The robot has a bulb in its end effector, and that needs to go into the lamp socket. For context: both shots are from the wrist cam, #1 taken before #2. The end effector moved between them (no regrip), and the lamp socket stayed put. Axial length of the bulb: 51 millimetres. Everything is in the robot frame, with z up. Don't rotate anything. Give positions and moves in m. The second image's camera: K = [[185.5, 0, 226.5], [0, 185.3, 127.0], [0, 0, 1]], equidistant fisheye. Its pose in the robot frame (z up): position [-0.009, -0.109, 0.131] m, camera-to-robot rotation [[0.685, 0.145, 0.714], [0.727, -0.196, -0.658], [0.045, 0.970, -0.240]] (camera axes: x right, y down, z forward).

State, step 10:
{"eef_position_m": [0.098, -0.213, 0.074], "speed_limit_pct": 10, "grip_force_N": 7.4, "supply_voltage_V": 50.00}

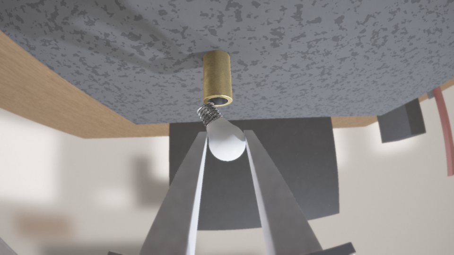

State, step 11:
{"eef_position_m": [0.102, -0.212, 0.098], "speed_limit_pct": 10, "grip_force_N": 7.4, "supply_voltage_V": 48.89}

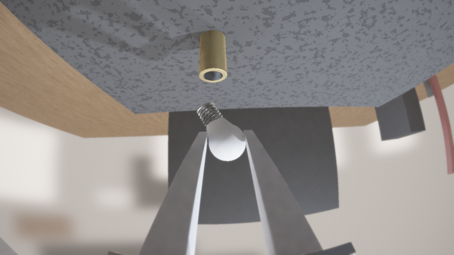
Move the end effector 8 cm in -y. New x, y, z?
[0.102, -0.292, 0.098]
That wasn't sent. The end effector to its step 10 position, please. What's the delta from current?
[-0.004, -0.001, -0.024]
